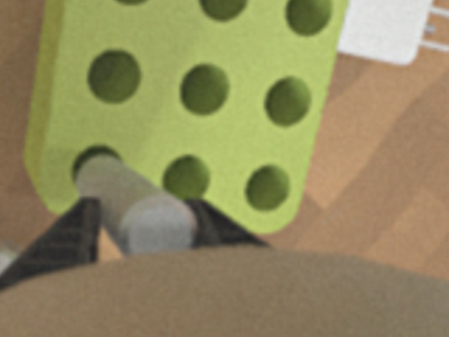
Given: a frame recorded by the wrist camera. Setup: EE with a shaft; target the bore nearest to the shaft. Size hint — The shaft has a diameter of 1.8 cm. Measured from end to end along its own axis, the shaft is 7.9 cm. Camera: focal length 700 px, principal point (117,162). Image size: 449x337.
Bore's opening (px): (98,171)
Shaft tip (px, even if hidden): (102,182)
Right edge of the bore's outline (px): (124,169)
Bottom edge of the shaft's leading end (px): (103,203)
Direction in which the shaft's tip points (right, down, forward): [-0.18, -0.12, 0.98]
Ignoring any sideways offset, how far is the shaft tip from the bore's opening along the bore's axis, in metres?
Can't tell exactly from this far: probably 0.0030 to 0.0270 m. A closer look would help.
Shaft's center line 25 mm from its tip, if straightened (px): (122,206)
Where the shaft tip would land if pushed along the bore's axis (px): (98,176)
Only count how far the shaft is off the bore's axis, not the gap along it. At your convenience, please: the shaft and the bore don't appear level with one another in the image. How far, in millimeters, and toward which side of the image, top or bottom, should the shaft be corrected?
Toward the top, 2.1 mm
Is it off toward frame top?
No
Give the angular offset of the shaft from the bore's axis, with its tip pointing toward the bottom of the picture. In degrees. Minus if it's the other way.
8
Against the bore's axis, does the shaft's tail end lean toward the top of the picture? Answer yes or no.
Yes
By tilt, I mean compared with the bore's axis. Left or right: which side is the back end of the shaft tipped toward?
Left
